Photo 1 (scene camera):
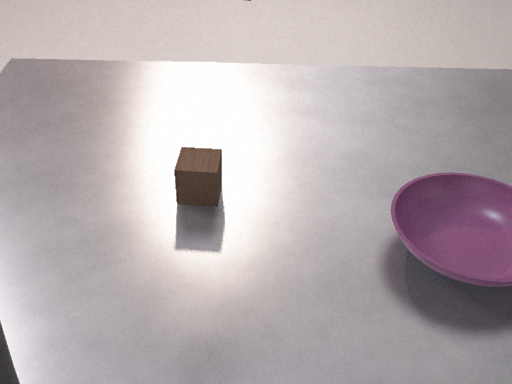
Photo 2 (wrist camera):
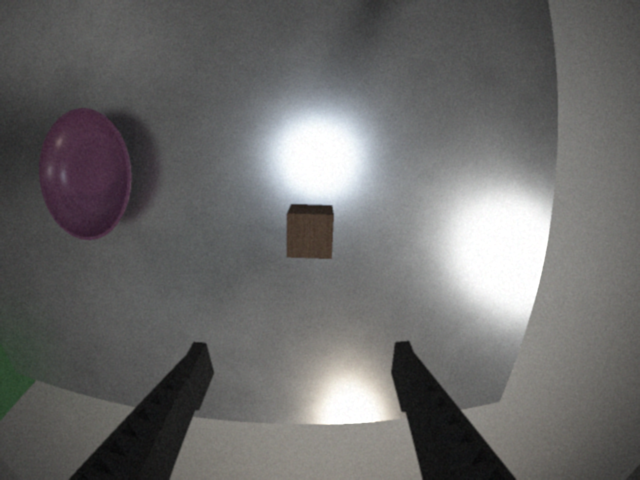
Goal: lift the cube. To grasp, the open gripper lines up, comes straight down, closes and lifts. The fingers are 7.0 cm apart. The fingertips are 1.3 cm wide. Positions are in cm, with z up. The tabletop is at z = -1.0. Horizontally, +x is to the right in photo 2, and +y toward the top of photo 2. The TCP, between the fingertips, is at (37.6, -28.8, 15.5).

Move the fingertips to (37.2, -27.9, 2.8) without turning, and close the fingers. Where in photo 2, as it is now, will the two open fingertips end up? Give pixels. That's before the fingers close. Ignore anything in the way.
(257, 236) and (352, 234)

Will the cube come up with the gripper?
No

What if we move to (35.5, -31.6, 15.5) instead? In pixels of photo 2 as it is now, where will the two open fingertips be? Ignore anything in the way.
(178, 398) and (333, 407)

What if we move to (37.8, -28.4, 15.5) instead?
(212, 350) and (397, 348)
